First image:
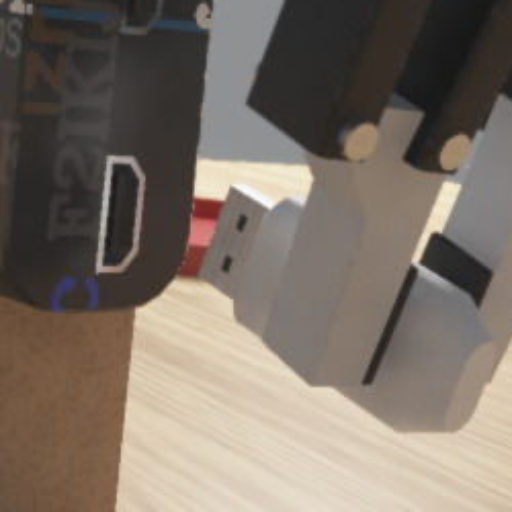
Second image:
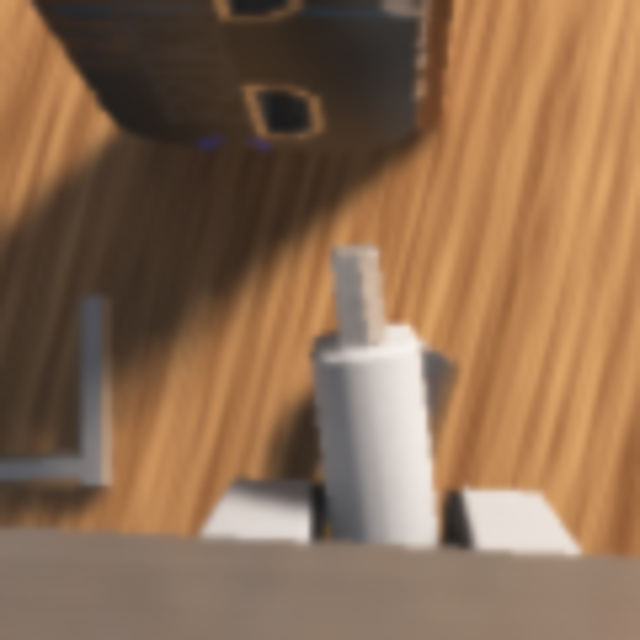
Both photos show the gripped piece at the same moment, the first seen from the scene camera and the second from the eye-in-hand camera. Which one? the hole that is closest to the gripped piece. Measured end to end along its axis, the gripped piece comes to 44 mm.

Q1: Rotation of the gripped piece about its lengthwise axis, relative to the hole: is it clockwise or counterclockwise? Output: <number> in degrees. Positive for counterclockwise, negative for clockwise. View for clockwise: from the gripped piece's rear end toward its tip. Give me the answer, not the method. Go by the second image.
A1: -2
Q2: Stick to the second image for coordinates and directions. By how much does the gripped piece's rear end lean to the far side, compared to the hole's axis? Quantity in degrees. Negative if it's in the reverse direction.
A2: 16
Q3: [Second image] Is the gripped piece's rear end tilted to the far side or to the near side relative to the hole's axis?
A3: Far side
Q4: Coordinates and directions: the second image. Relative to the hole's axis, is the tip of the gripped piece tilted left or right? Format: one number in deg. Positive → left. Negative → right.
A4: 10
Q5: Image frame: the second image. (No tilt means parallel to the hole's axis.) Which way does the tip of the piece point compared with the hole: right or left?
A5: Left
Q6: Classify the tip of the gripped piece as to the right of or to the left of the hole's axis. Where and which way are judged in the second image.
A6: Right
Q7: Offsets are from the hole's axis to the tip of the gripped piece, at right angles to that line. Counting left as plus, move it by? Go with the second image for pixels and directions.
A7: 7.3 mm
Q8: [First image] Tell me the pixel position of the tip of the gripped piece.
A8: (223, 229)
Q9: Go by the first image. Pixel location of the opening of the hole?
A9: (121, 214)
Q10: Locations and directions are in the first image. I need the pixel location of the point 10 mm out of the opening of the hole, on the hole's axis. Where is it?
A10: (164, 225)
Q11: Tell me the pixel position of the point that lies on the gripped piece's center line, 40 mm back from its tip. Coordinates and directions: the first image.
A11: (447, 373)
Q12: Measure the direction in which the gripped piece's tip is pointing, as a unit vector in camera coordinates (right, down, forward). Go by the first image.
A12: [-0.66, -0.36, 0.66]
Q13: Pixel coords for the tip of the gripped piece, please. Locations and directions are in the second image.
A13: (352, 249)
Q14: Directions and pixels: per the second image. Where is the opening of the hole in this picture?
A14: (285, 113)
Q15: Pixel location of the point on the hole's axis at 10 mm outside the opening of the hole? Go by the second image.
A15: (280, 208)
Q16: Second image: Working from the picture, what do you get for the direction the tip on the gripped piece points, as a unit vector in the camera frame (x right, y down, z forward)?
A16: [-0.11, -0.94, -0.31]
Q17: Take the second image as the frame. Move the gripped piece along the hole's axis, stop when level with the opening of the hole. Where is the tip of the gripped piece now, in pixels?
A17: (359, 115)
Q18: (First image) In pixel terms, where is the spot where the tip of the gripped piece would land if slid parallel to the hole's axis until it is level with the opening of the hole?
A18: (162, 214)
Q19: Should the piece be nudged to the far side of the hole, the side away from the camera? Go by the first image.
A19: No
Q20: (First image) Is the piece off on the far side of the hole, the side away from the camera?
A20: Yes
